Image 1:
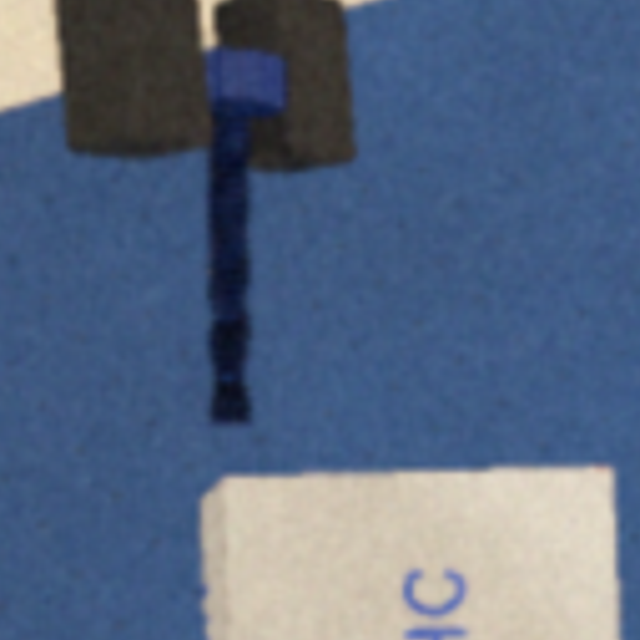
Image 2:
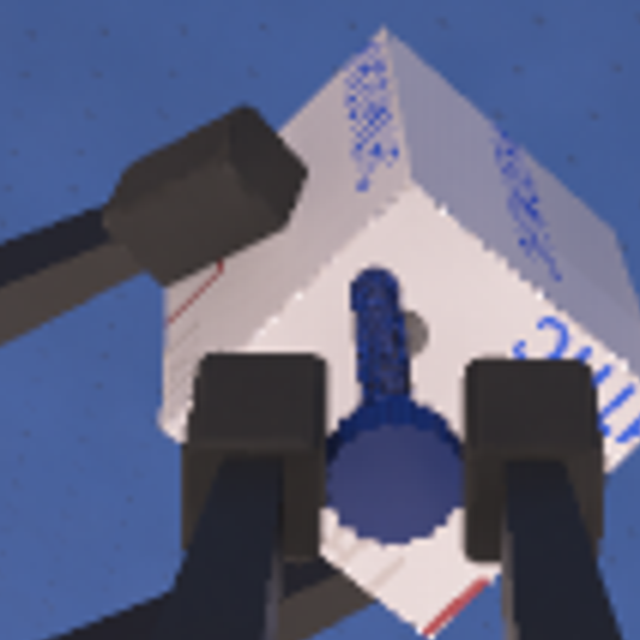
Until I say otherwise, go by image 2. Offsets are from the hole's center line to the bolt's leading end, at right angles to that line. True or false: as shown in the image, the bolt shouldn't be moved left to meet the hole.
True

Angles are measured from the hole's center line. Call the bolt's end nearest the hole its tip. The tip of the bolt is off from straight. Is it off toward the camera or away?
toward

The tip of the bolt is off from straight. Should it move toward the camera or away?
away

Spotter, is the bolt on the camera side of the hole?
Yes

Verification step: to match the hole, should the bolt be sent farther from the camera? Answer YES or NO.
YES

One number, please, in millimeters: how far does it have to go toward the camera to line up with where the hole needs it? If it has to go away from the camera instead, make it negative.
-6.8 mm
